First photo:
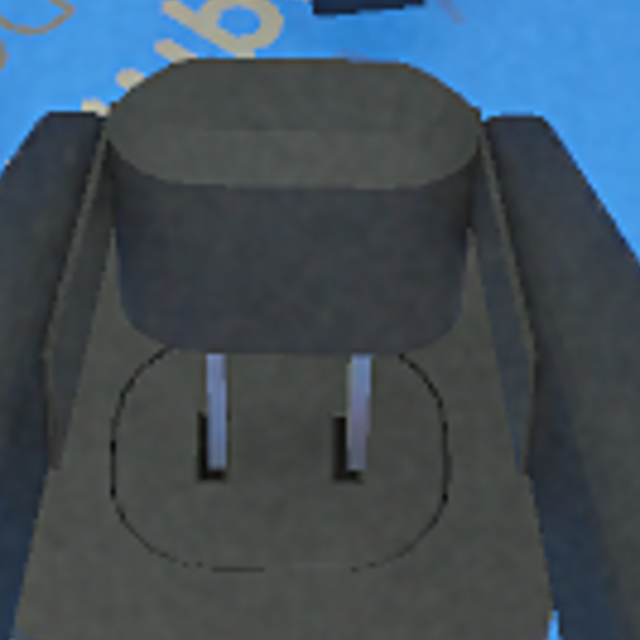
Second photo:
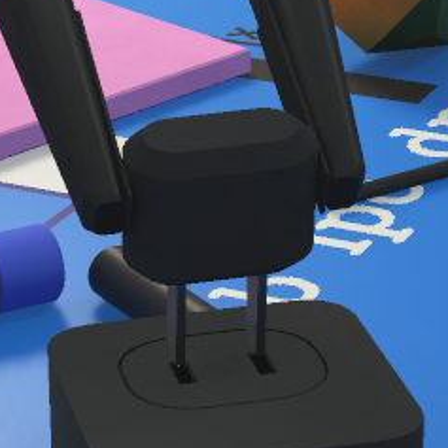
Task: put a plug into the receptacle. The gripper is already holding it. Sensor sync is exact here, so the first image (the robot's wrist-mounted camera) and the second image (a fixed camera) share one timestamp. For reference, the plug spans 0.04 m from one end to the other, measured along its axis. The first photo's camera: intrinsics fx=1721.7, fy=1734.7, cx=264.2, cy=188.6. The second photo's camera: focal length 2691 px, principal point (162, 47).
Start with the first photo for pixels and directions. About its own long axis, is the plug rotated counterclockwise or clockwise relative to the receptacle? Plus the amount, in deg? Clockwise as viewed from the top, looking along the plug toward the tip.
0°
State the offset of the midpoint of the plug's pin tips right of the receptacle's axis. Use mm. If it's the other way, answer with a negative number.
1
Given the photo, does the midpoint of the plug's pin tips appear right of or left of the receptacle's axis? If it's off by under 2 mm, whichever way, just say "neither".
neither
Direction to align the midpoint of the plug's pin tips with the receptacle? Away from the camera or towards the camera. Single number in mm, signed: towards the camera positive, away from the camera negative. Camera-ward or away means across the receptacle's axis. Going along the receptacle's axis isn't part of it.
-2
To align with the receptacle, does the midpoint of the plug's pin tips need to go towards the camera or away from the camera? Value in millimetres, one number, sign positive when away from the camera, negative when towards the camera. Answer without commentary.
2
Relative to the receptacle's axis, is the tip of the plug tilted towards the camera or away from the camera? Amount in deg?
towards, 10°
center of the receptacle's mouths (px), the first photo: (279, 446)
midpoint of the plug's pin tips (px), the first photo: (287, 446)
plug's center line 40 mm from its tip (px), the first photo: (294, 97)
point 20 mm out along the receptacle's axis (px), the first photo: (278, 321)
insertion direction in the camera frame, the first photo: [0.01, 0.65, 0.76]
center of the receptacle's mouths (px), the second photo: (222, 367)
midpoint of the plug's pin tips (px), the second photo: (215, 350)
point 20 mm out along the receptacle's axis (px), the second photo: (221, 249)
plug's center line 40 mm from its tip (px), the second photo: (220, 131)
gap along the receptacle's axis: 2 mm
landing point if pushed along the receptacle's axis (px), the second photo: (215, 363)
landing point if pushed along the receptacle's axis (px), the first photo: (287, 460)
